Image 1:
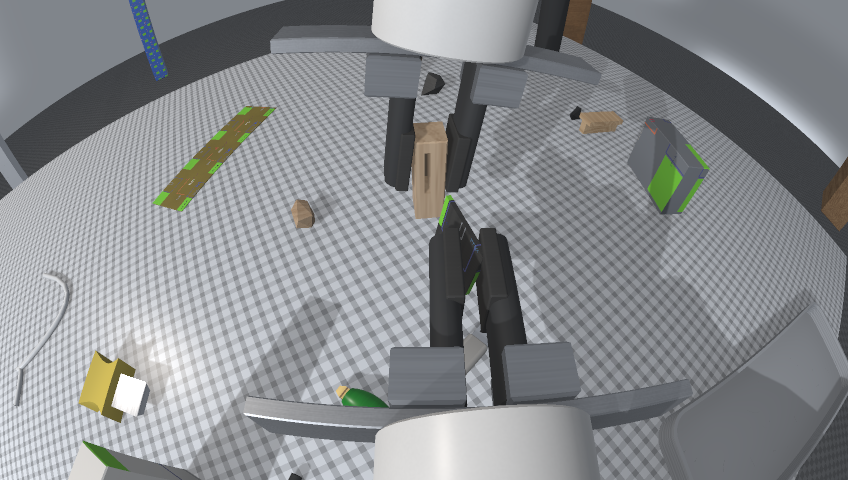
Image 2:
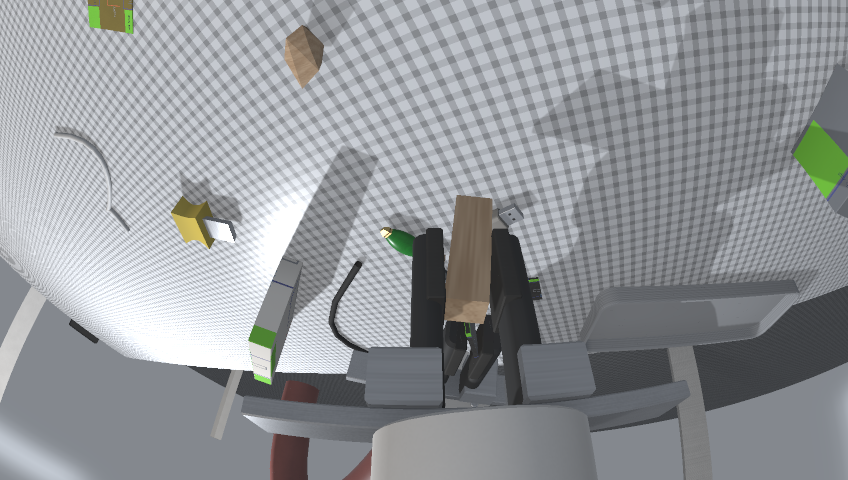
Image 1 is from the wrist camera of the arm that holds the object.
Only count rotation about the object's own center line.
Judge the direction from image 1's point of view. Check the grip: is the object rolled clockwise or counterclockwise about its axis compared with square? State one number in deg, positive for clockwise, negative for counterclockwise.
+11
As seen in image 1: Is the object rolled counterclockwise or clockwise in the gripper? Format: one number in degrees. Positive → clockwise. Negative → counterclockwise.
+11
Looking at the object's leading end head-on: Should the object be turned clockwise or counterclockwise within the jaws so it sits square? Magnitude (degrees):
Clockwise, 11°
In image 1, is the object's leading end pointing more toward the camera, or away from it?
Away
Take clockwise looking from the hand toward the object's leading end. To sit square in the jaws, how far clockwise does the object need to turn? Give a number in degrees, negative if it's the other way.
-11
